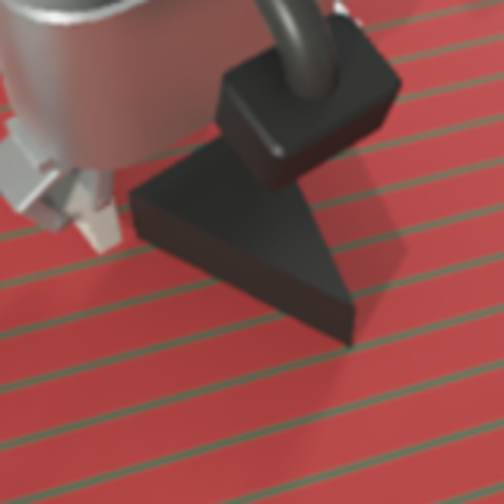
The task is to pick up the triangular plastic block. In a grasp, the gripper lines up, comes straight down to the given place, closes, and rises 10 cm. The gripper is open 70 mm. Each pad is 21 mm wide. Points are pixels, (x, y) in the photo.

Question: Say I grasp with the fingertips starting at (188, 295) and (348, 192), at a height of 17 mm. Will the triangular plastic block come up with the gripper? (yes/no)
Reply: yes
